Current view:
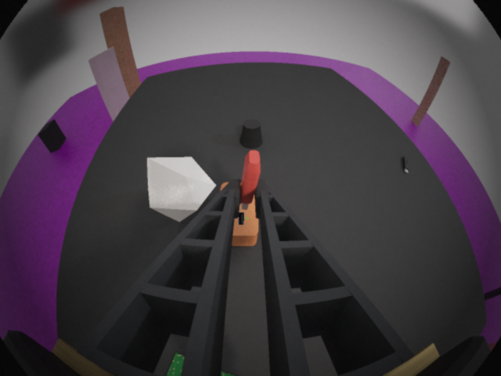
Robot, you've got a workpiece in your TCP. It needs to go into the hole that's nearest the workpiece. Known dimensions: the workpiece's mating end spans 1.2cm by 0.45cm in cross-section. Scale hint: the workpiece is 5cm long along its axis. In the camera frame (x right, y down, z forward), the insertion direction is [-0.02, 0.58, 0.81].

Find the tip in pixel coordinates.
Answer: (244, 203)
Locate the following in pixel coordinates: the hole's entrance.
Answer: (241, 218)
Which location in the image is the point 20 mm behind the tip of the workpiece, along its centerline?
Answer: (247, 187)
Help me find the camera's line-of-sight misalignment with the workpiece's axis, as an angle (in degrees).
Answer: 31.4°
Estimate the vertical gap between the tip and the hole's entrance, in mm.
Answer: 30.6 mm
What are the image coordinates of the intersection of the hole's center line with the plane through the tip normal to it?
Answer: (240, 201)
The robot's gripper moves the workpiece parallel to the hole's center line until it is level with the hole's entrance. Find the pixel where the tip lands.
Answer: (244, 220)
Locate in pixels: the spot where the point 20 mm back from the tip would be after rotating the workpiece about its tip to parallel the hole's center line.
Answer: (244, 187)
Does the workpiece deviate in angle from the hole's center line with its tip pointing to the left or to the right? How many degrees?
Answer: left, 6.4°
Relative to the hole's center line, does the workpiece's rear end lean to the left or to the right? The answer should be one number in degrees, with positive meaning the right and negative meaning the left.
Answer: 6.4
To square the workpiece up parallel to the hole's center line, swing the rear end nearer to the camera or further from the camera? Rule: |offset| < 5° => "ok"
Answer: ok
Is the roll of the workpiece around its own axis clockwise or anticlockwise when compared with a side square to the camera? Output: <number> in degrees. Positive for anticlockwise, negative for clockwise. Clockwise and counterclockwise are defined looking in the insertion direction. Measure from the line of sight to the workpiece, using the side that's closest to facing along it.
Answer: 8.8
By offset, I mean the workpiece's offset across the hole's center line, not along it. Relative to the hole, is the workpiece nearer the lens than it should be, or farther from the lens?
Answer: Nearer
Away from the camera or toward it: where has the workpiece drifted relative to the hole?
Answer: Toward it
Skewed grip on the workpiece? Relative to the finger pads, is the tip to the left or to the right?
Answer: left
